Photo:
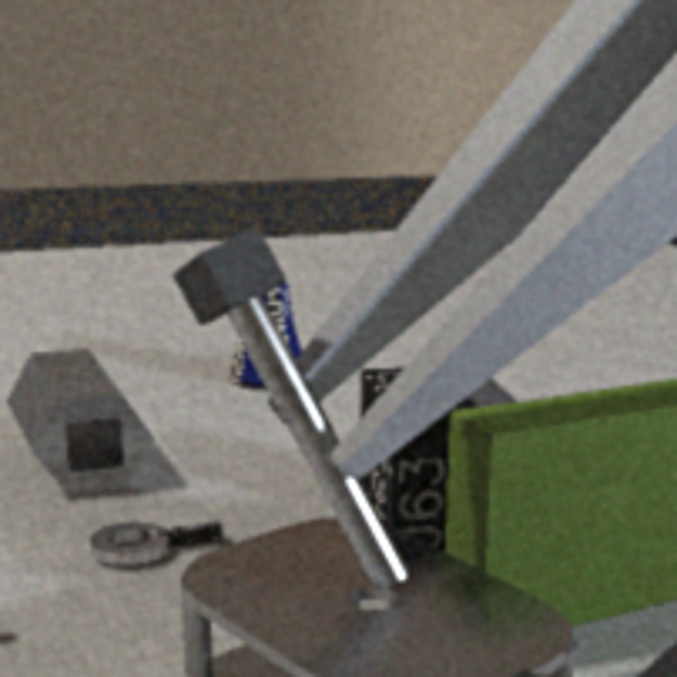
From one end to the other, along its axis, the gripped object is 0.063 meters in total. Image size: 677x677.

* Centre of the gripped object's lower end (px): [393, 580]
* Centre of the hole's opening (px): [374, 598]
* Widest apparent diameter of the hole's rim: 49 px
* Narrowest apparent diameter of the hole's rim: 23 px
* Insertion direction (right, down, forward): [-0.06, 0.92, 0.38]
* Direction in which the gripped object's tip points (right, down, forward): [0.45, 0.88, 0.16]
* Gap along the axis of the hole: 1.9 mm
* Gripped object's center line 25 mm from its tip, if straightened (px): [395, 446]
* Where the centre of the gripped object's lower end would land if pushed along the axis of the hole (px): [392, 589]
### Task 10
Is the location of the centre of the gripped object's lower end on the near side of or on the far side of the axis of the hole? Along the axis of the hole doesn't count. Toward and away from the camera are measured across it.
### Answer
Far side
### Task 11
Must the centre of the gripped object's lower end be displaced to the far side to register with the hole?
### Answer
No
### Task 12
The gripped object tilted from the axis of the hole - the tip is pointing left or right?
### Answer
Right
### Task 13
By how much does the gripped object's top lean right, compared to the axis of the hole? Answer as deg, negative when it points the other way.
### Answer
-29
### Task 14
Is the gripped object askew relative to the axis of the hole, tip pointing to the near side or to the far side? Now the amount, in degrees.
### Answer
Near side, 15°
